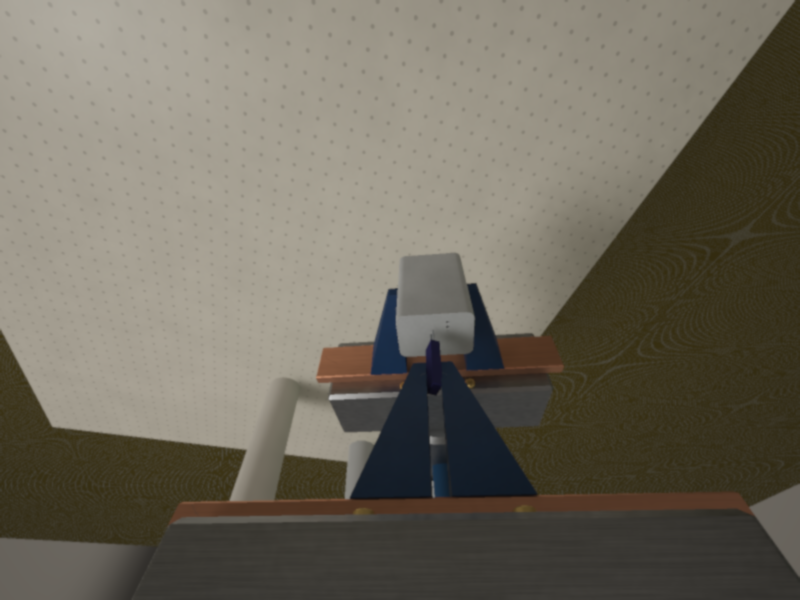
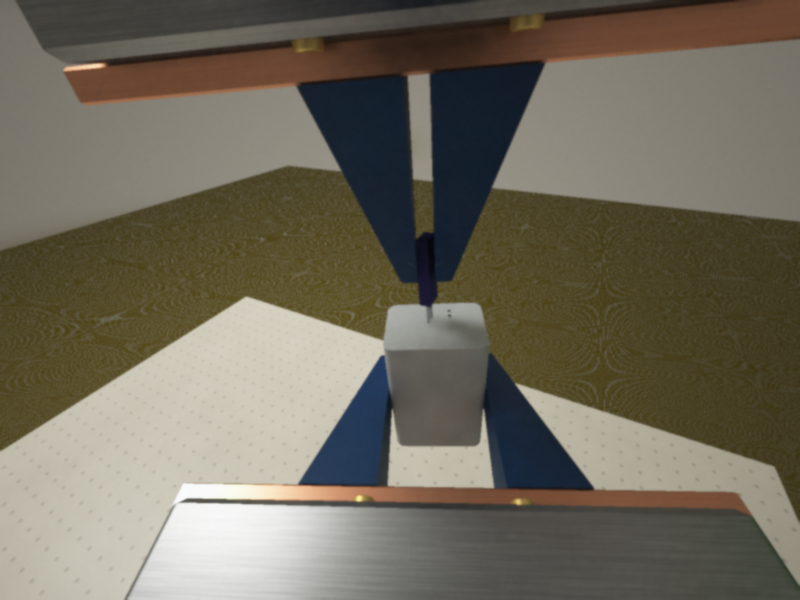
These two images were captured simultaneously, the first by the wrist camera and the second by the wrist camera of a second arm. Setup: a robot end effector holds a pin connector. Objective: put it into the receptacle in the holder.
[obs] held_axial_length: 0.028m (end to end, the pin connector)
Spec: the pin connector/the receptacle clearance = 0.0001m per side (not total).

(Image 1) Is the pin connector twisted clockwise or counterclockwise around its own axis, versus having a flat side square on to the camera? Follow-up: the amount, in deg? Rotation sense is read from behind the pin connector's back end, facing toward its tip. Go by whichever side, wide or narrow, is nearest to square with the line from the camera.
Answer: Unclear from this view: somewhere between 41 degrees clockwise and 6 degrees clockwise. A closer look or another angle would help.
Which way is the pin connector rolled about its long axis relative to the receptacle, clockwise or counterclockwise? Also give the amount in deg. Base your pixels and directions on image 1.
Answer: Unclear from this view: somewhere between 53 degrees clockwise and 18 degrees clockwise. I'd look again from closer, or from another side.
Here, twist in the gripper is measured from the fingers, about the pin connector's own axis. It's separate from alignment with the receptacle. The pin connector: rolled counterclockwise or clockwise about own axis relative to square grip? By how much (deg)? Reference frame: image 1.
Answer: Hard to tell from this view: somewhere between 47 degrees clockwise and 12 degrees clockwise. I'd look again from closer, or from another side.
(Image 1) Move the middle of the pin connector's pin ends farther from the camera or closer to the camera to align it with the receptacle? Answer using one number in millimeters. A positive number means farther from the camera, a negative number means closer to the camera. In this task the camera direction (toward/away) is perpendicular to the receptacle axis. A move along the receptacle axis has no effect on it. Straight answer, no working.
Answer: -3.4
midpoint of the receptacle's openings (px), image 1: (447, 324)
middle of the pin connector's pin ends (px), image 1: (431, 332)
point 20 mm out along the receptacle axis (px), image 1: (452, 362)
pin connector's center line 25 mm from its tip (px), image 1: (434, 382)
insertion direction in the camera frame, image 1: [0.02, -0.61, 0.80]
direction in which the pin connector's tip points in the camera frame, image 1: [0.03, -0.60, 0.80]
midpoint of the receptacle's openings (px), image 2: (449, 313)
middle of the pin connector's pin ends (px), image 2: (429, 320)
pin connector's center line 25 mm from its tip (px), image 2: (425, 247)
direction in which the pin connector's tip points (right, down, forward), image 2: [0.09, 0.83, 0.55]
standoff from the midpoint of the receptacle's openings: 0.2 mm
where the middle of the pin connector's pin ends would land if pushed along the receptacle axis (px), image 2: (430, 320)
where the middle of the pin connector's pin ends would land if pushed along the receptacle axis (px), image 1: (431, 332)
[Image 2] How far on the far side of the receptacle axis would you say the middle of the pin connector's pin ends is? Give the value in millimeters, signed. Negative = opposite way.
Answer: -3.9
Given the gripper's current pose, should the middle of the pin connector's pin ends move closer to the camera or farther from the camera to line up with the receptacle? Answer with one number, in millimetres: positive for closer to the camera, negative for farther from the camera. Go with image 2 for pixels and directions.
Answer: -3.9
